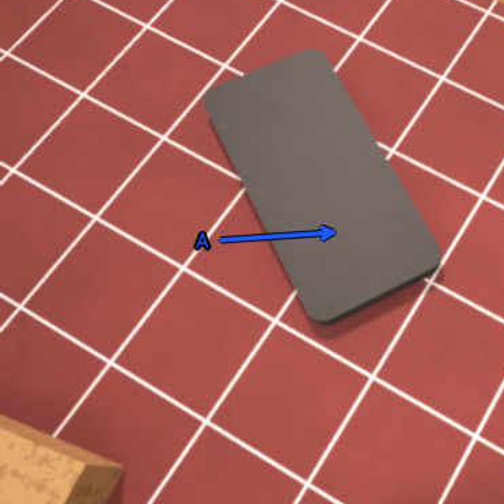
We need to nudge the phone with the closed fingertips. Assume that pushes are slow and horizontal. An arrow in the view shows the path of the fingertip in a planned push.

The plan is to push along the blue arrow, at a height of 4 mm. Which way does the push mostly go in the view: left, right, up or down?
right

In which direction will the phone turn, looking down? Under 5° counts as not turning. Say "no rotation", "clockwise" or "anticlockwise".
anticlockwise
